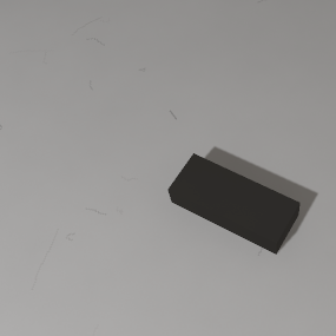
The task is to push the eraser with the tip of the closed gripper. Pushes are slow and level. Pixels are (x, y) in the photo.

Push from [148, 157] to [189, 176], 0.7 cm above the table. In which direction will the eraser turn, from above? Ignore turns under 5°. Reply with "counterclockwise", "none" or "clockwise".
none
